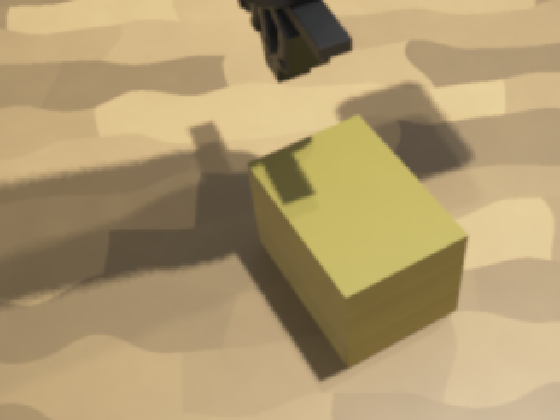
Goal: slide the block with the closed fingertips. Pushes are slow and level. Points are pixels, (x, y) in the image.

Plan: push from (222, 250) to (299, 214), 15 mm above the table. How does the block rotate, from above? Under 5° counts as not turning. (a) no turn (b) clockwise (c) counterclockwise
b
